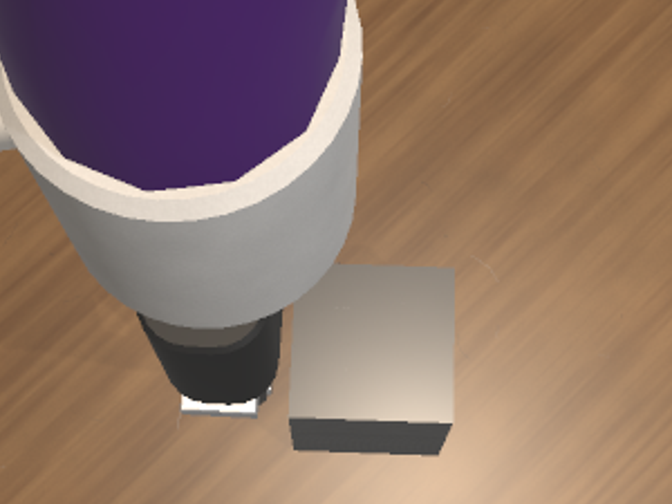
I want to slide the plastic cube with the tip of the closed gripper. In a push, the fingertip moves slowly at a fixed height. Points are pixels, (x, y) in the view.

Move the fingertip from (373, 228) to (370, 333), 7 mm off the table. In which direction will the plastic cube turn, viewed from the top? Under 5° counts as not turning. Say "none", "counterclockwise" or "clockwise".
none
